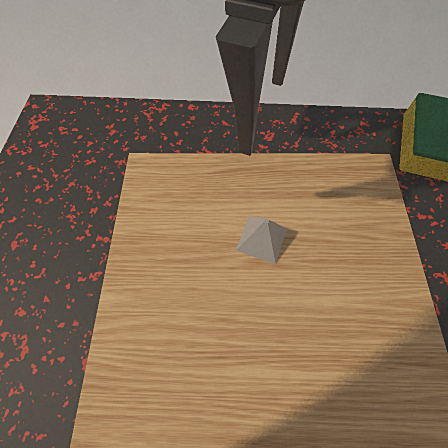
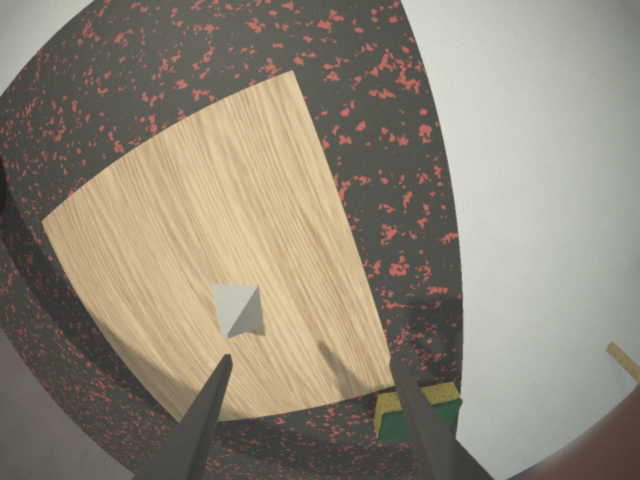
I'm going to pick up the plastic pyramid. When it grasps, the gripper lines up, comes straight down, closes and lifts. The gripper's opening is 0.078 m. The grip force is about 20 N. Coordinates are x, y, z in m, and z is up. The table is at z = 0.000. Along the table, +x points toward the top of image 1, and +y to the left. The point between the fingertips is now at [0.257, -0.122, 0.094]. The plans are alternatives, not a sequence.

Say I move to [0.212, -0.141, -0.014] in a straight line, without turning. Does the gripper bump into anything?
Yes

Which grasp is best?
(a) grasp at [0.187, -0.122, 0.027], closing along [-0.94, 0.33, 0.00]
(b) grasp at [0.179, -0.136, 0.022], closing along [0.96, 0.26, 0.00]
(a)

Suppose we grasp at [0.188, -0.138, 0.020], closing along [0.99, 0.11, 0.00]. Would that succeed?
No
